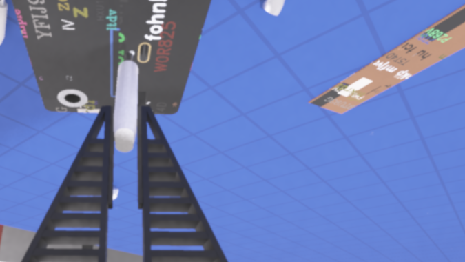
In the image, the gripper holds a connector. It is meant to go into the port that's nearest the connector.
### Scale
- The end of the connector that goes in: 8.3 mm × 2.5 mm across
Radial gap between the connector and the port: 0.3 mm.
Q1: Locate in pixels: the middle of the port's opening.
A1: (144, 52)
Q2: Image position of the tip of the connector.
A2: (128, 63)
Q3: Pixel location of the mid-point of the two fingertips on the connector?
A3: (125, 110)
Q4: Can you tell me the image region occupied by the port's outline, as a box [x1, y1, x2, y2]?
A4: [139, 43, 149, 61]
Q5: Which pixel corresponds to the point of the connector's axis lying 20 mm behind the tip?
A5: (126, 100)
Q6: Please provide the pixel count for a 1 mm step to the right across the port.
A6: 2.8
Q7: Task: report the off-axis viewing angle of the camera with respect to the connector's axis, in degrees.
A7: 32.0
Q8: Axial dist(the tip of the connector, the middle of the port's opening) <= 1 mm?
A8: no
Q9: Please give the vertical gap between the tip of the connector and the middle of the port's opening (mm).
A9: 8.4
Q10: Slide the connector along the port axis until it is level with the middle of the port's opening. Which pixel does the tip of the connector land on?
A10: (129, 44)
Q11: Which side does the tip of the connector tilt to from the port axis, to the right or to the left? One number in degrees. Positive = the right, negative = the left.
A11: 1.1
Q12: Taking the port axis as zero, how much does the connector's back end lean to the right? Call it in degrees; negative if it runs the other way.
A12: -1.1
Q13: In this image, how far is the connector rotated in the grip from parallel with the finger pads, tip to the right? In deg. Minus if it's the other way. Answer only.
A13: 1.9
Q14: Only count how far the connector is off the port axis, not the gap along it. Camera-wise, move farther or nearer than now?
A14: Farther
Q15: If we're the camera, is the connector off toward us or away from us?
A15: toward us
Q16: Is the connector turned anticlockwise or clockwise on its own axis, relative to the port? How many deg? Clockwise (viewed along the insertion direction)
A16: 1.7° anticlockwise
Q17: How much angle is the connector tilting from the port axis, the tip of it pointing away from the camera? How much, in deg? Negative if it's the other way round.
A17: 16.9
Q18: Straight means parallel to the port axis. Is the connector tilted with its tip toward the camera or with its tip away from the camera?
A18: It's tilted 16.9° with its tip away from the camera.
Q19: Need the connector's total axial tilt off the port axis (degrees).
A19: 16.9
